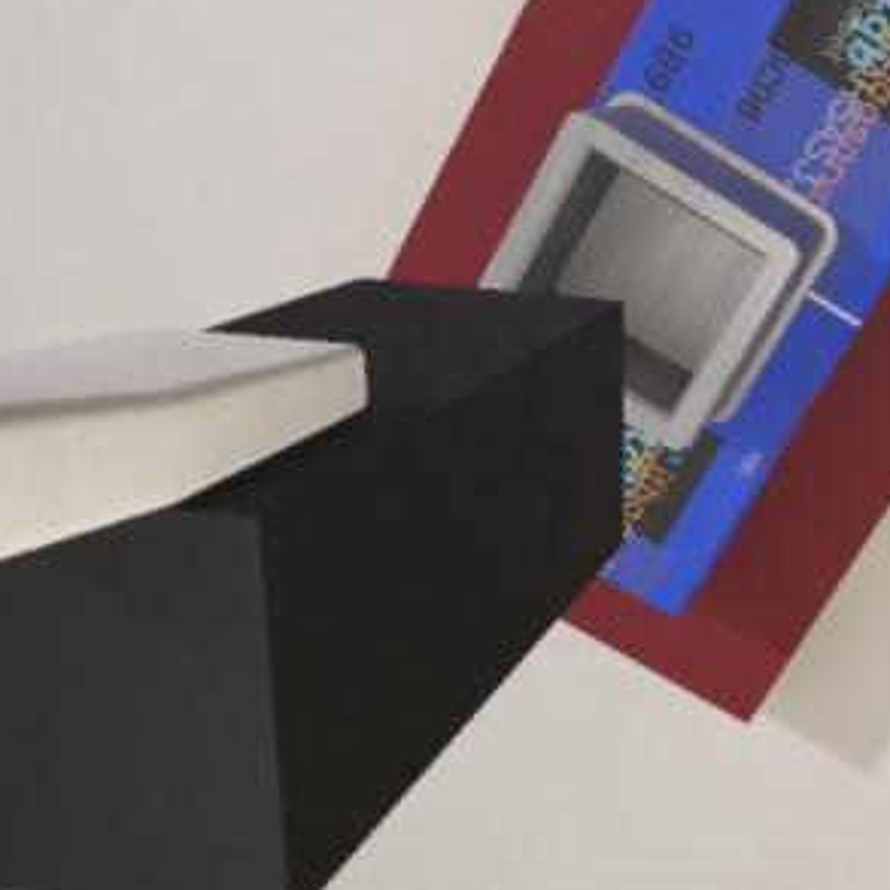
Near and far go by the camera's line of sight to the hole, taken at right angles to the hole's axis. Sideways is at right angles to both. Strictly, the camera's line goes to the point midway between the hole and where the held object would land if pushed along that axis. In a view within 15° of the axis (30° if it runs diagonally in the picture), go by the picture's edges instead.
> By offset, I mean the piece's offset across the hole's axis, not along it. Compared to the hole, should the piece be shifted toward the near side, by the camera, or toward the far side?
Toward the far side, 3.9 mm.

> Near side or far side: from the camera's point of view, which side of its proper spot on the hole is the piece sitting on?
Near side

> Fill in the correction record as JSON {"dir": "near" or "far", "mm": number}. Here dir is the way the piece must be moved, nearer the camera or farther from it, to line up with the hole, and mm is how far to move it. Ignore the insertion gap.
{"dir": "far", "mm": 3.9}

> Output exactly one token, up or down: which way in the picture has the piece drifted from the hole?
down

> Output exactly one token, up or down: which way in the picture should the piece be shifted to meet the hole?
up

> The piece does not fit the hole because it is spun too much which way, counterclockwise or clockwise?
counterclockwise

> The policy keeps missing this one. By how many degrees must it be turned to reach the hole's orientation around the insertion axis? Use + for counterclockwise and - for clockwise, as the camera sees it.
-28°
